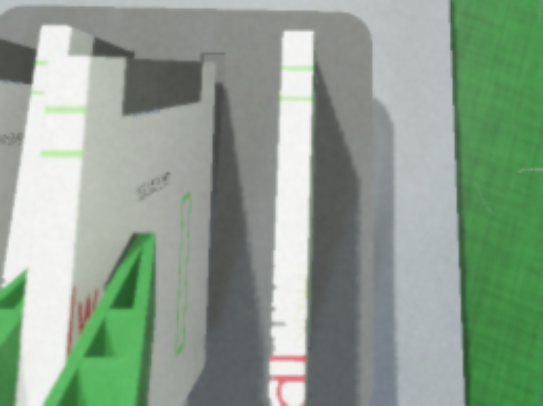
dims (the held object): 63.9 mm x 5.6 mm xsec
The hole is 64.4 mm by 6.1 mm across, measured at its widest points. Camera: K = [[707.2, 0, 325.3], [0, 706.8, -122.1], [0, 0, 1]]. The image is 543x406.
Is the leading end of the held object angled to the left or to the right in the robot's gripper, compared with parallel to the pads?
right
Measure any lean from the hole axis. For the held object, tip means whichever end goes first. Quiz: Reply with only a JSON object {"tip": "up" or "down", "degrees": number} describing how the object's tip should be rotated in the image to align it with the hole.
{"tip": "down", "degrees": 5}
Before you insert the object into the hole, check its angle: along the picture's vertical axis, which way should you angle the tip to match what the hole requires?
Down
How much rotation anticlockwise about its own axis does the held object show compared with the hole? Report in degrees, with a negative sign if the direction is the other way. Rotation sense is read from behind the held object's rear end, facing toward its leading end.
1
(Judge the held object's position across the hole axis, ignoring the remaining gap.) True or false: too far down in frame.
True
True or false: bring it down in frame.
False
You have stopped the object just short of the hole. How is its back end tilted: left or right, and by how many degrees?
Left, 4°
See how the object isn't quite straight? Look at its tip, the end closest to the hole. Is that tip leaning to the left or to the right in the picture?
Right
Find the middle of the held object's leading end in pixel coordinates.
(198, 206)
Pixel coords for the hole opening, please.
(203, 191)
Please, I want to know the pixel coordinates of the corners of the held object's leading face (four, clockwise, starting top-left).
(193, 62), (215, 62), (204, 365), (179, 365)
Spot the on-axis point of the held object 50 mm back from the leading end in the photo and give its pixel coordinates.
(124, 263)
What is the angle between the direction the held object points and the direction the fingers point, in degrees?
16 degrees
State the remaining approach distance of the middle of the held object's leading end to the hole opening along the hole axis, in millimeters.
Unclear from nearly end-on: probably 0 to 14 mm. A side view would settle it.
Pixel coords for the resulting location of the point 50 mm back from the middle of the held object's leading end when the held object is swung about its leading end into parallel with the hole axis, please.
(147, 236)
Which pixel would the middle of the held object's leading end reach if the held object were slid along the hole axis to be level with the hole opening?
(202, 203)
